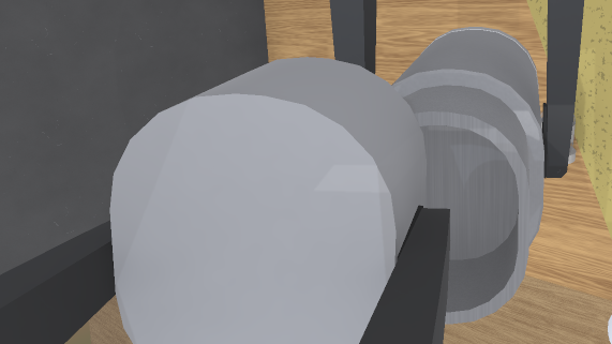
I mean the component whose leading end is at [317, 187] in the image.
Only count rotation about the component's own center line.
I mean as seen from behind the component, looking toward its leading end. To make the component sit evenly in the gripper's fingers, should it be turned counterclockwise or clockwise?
Counterclockwise

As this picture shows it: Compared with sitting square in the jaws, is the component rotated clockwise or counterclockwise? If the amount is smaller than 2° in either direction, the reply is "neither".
Clockwise
